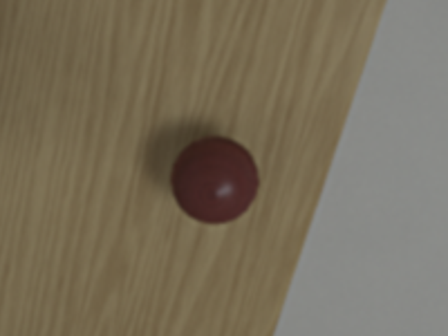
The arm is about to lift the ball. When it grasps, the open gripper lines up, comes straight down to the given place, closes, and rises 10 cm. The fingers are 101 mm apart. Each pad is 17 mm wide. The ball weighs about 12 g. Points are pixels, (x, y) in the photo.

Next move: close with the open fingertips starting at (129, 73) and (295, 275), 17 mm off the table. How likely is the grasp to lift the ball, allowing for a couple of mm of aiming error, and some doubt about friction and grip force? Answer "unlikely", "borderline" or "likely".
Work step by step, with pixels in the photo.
Way in: clear.
The fingers overlap it by 17 mm from their tips.
Width at the pads: 33 mm
Once gripped, the pads press on it head-on.
Weight: about 12 g
Center of mass: (215, 180), 1 mm horizontally from the middle of where it's gripped
The pads can hold that.
Answer: likely
